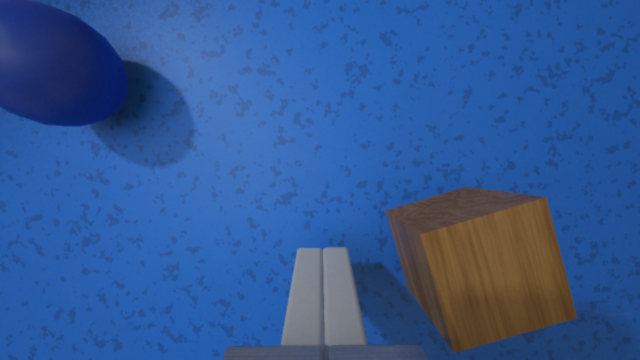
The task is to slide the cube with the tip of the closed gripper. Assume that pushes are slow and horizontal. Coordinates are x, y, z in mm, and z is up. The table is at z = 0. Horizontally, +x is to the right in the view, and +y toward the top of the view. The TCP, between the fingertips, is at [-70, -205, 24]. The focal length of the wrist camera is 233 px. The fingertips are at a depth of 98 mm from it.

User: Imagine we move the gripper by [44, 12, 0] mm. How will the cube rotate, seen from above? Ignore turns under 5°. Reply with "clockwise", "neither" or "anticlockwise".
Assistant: clockwise
